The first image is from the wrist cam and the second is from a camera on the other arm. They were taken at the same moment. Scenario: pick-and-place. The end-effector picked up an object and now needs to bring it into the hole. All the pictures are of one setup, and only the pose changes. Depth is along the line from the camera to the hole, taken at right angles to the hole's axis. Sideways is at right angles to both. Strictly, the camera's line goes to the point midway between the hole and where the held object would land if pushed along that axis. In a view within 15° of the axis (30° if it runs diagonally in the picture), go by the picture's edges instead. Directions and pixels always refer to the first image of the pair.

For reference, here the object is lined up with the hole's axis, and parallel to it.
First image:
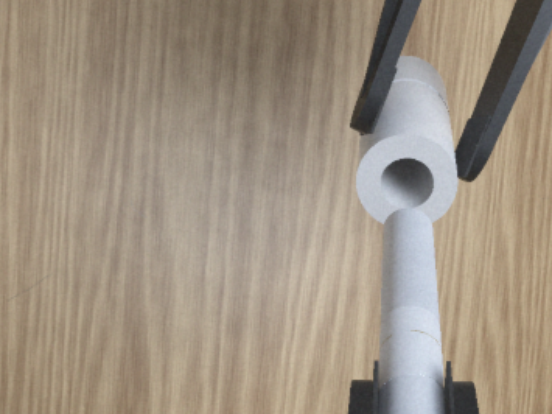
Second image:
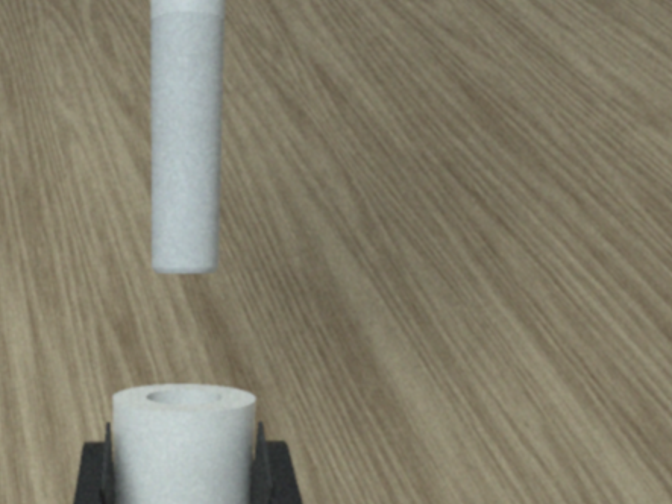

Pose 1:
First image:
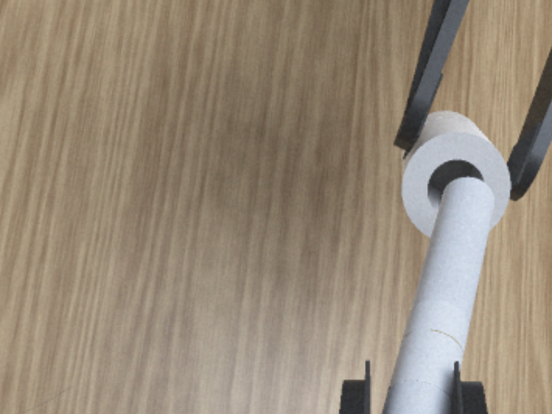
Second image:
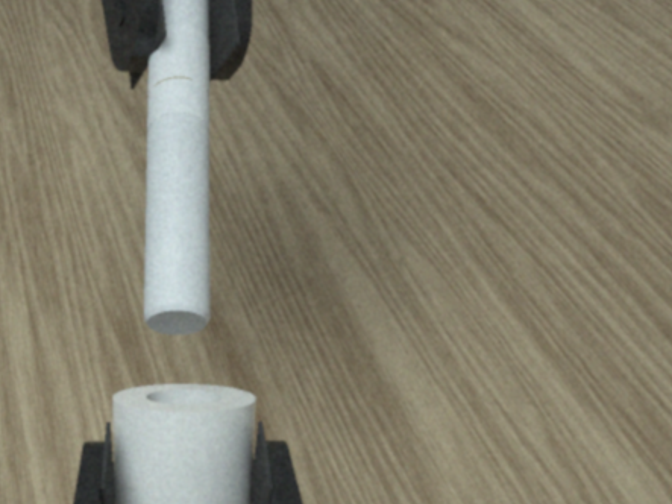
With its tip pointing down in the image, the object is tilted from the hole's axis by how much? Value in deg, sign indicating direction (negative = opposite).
-26.2

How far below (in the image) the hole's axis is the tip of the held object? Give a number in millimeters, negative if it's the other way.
-0.9

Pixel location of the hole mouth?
(456, 189)

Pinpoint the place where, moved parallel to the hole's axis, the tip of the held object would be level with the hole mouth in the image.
(464, 186)

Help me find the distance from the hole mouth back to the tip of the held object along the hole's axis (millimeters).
14.0

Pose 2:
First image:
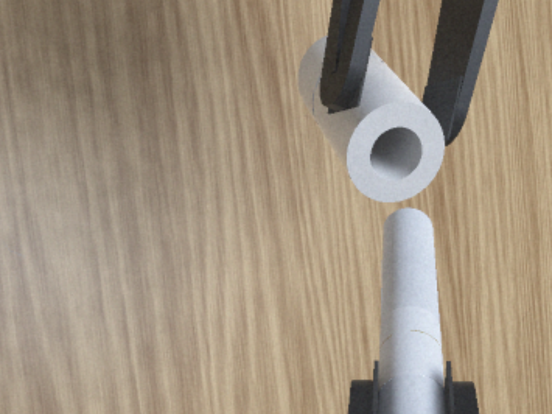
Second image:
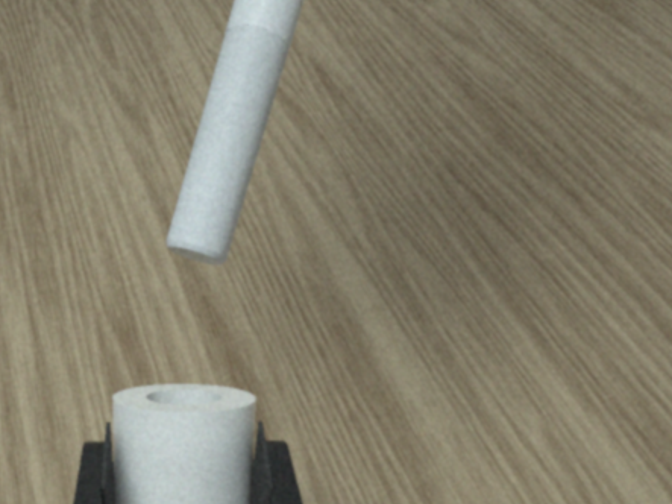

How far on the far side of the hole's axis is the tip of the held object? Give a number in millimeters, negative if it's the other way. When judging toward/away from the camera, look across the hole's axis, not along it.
2.8

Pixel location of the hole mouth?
(396, 154)

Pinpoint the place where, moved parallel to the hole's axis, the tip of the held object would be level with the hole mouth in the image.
(376, 181)

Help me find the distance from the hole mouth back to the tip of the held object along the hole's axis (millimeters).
25.8

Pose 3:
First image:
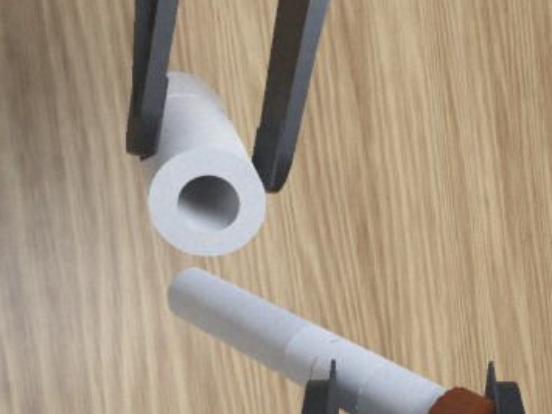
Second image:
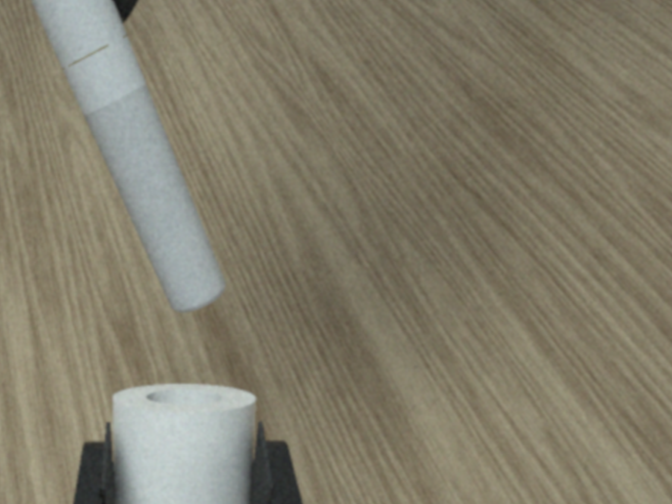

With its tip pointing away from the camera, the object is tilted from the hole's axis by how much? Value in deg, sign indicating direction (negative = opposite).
1.8

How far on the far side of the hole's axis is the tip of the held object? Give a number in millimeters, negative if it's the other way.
11.1

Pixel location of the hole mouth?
(209, 204)

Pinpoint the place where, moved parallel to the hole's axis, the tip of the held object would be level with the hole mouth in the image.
(178, 255)

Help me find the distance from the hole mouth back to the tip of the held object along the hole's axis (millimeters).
17.5

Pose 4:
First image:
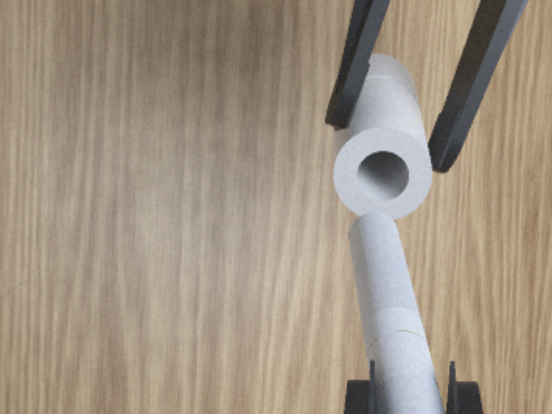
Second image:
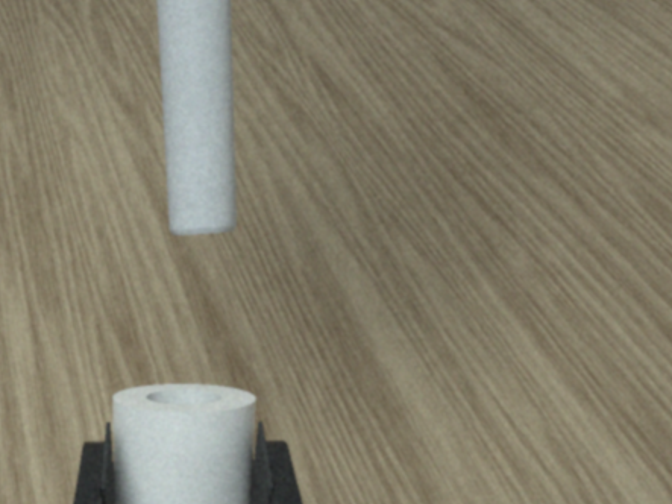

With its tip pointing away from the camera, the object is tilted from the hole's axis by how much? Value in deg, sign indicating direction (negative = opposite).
0.4

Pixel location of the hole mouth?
(383, 176)

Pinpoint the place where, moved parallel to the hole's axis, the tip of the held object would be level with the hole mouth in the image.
(369, 177)

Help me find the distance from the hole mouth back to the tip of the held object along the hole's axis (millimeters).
29.7

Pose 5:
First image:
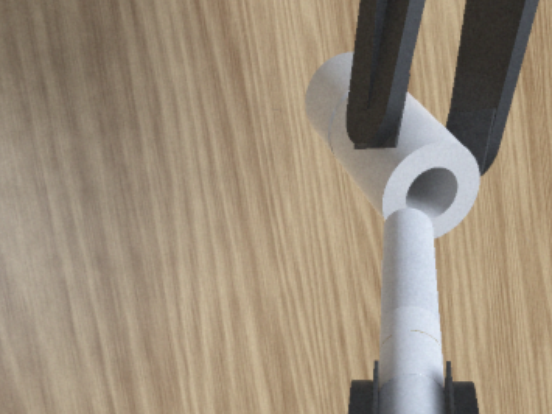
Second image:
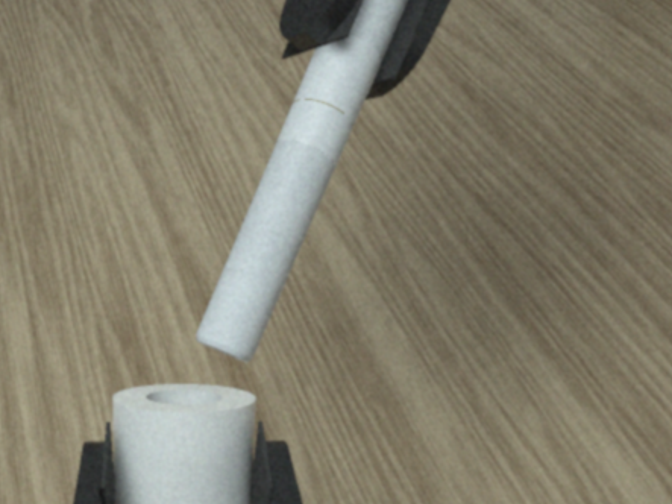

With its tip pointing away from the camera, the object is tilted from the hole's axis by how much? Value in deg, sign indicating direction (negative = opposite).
17.0

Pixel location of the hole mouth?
(432, 194)

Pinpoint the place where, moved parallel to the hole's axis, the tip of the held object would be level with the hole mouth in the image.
(395, 212)

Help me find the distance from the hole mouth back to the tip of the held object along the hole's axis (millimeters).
7.7
